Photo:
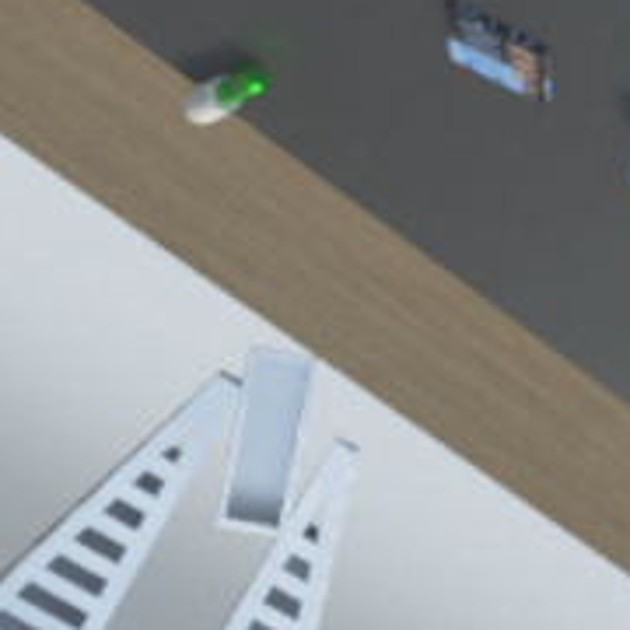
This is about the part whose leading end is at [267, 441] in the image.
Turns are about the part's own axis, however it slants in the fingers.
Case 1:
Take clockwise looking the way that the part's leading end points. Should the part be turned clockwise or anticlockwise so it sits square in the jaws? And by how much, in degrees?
19° anticlockwise

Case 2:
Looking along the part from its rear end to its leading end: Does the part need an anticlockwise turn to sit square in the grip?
Yes

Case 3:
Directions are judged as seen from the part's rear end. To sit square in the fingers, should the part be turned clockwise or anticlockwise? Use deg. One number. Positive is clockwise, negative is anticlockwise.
-19

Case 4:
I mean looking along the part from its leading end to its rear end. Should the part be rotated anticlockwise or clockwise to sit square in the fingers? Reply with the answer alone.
Clockwise
